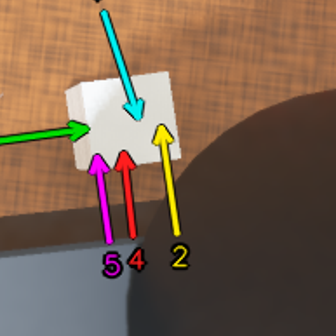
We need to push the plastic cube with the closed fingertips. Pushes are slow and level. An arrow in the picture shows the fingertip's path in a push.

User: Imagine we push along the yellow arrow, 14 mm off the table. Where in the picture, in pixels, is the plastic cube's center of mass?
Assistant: (120, 122)

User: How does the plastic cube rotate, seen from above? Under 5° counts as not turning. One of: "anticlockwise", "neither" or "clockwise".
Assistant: anticlockwise
